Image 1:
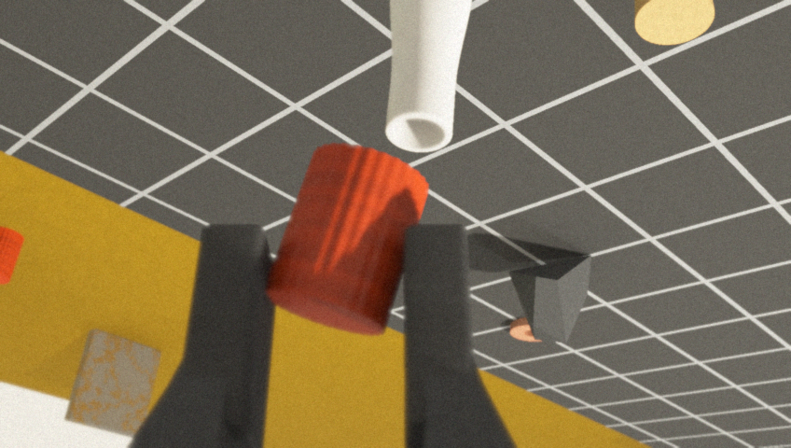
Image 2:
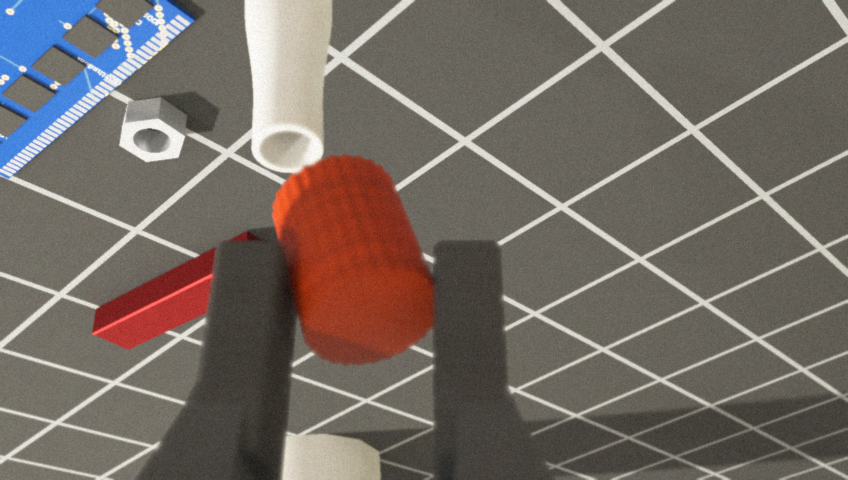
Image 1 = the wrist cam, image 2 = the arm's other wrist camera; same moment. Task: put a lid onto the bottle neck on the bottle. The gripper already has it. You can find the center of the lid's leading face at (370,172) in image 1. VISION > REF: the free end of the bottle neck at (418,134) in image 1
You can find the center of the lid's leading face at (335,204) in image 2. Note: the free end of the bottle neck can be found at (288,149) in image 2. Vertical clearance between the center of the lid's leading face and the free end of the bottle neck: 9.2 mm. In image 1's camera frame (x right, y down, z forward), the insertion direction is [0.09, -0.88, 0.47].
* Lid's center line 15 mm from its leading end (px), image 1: (340,264)
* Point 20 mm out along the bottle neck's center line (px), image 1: (408,246)
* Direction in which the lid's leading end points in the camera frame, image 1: [0.29, -0.90, 0.31]
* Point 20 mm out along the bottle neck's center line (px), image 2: (287,260)
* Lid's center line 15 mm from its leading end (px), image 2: (359,277)
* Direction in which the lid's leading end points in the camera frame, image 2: [-0.29, -0.68, 0.67]
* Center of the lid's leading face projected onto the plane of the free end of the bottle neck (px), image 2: (333,156)
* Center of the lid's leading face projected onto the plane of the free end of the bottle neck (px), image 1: (376,123)

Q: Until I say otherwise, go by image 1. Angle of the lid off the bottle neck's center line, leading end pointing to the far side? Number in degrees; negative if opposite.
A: -9

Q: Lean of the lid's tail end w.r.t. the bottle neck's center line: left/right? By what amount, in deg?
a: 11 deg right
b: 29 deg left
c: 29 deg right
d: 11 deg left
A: d

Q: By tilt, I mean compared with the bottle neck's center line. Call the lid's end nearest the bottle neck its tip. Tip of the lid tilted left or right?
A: Right

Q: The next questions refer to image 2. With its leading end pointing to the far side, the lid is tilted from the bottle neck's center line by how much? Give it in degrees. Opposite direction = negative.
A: 10

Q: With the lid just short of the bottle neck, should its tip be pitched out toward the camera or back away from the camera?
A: Out toward the camera
